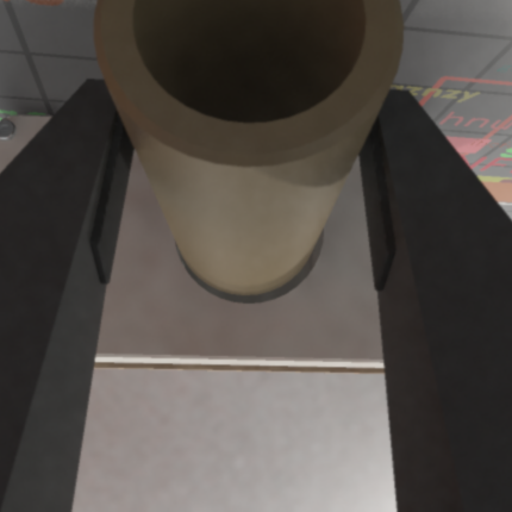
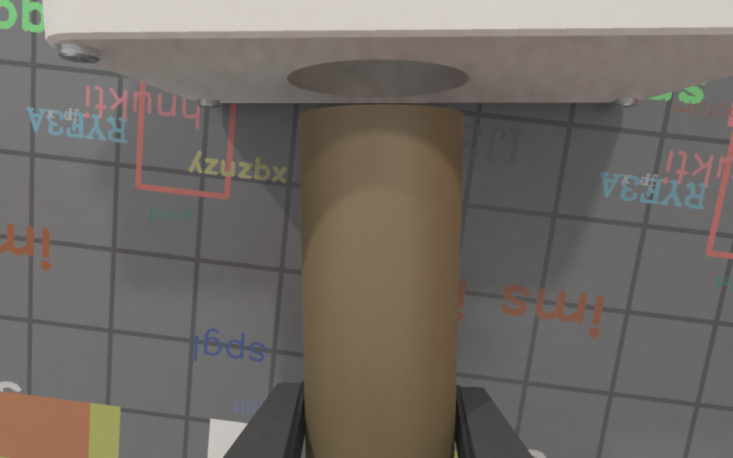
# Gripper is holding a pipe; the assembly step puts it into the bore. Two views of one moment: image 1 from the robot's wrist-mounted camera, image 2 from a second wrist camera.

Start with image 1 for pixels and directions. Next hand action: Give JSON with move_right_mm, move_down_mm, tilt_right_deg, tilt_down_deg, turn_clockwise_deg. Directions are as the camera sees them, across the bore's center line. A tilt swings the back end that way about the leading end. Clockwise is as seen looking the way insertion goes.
{"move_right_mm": 0.8, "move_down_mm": -0.8, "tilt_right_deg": 0, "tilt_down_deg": 0, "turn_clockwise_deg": 0}
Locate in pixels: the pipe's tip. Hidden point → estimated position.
(246, 223)
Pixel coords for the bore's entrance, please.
(249, 227)
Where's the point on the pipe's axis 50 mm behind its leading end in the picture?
(247, 157)
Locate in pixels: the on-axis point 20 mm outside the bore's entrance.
(250, 207)
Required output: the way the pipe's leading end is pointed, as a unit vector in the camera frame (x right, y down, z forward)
[-0.04, 0.34, 0.94]
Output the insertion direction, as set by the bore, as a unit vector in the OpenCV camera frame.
[-0.04, 0.34, 0.94]
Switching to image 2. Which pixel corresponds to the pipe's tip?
(380, 116)
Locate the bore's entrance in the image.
(377, 82)
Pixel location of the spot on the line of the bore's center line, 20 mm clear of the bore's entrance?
(376, 173)
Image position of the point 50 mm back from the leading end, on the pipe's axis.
(379, 334)
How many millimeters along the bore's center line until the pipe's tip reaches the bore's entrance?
7 mm
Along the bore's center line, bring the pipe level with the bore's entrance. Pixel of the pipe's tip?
(381, 81)
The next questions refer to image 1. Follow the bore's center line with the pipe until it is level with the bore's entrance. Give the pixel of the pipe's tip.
(246, 230)
